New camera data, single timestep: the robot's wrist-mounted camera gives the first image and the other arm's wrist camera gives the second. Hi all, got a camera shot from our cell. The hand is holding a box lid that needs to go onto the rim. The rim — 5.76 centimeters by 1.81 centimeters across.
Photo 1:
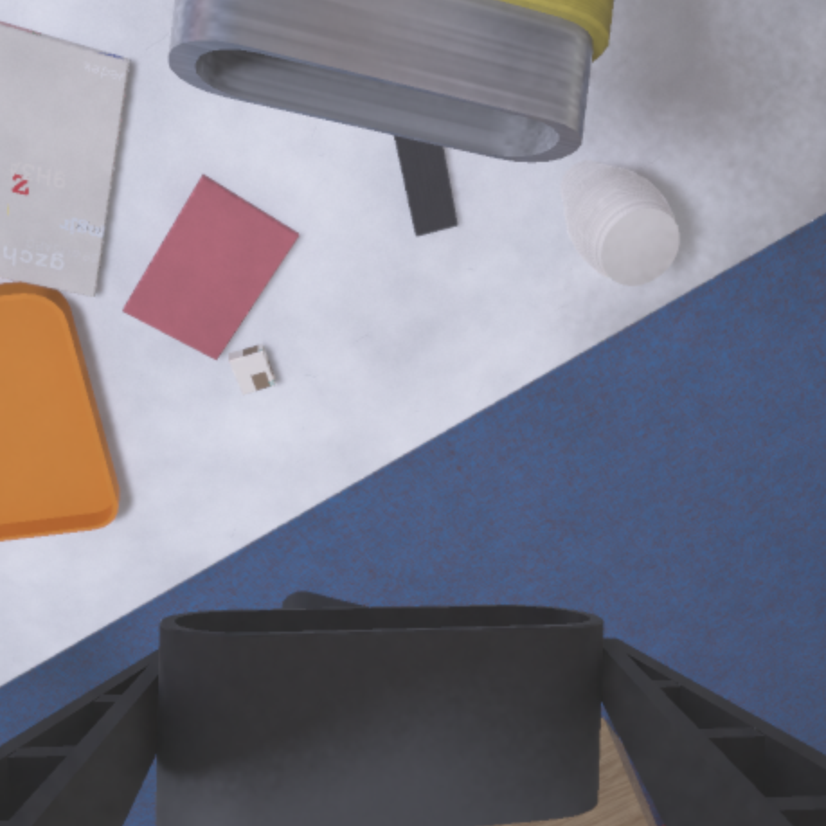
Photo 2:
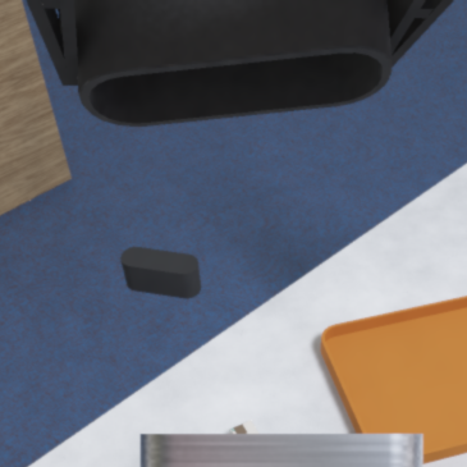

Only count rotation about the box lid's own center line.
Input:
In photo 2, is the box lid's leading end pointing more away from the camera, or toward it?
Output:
Toward
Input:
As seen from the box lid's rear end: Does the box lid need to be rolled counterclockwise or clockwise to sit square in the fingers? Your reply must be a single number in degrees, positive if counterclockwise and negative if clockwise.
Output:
17
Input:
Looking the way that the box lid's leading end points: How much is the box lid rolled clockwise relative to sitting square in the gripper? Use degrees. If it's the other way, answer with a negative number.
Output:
17
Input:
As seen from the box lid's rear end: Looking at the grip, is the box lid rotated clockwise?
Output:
Yes
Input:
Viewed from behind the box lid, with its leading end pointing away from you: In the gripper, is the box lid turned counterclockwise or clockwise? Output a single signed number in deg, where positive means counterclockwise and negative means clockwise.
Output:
-17
